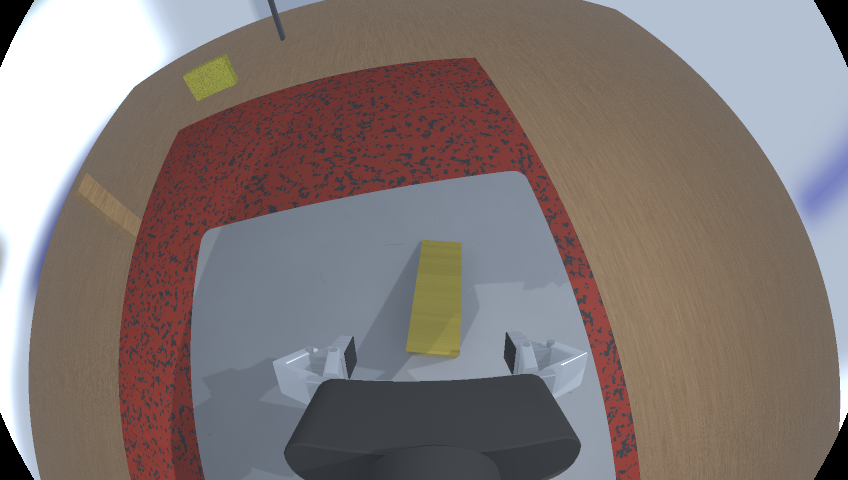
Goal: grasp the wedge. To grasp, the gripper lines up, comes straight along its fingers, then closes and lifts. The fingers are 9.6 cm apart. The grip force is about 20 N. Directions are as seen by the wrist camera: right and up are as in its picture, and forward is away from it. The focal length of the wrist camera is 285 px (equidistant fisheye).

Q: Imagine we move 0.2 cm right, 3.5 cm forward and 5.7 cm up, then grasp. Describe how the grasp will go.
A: The fingers miss it, and close on air.

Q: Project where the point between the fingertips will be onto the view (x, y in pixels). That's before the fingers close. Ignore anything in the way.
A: (431, 256)

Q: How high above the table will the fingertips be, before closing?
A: 6.3 cm
